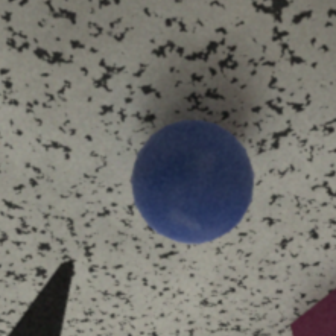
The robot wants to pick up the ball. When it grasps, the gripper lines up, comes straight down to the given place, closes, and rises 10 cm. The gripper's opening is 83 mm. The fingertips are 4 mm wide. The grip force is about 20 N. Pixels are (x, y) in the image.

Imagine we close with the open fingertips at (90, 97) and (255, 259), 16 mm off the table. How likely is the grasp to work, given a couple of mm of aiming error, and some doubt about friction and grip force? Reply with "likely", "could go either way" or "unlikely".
likely
